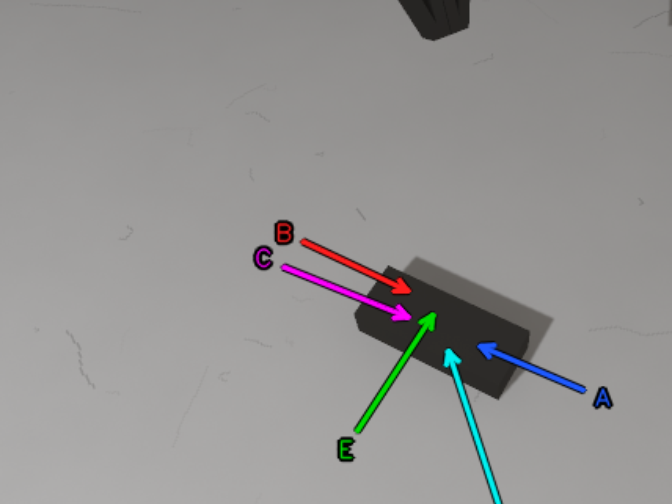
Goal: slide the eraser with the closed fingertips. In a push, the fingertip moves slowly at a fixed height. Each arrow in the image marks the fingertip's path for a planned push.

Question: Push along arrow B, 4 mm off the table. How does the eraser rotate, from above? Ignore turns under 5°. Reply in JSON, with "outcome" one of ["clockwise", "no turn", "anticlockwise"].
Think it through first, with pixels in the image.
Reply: The push goes from (303, 241) to (407, 290).
In the image, it goes mostly right.
The center of mass is at (441, 330).
The push's line passes above the center of mass.
Pushing right, above the center of mass, turns it clockwise.
Answer: {"outcome": "clockwise"}
